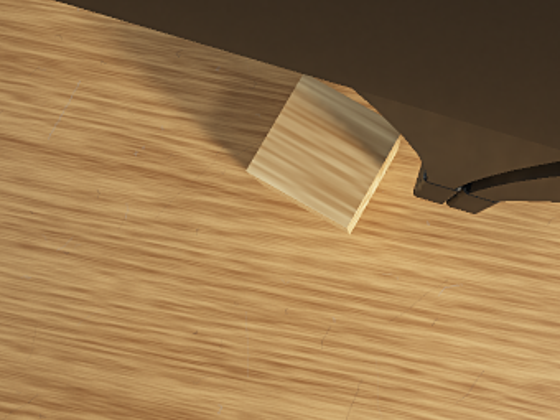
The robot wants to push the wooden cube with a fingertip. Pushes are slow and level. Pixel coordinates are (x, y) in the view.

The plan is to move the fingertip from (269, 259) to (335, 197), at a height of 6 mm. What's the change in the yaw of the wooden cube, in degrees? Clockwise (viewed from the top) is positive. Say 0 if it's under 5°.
-14
